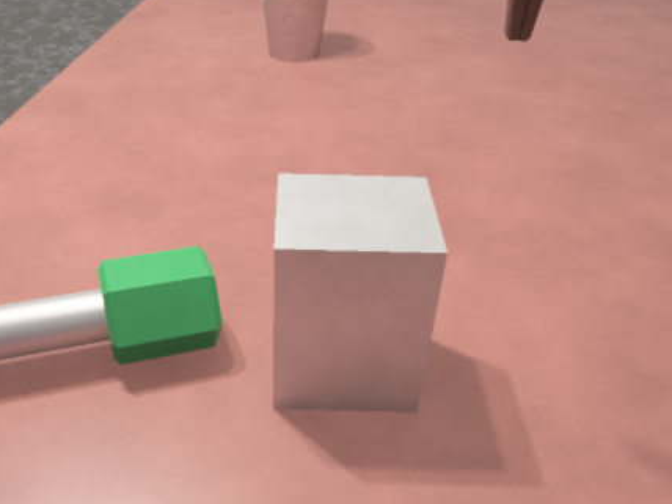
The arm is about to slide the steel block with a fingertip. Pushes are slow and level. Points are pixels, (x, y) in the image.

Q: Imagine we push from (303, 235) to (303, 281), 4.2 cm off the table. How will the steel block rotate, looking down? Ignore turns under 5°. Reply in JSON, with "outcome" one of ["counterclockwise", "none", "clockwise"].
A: {"outcome": "counterclockwise"}
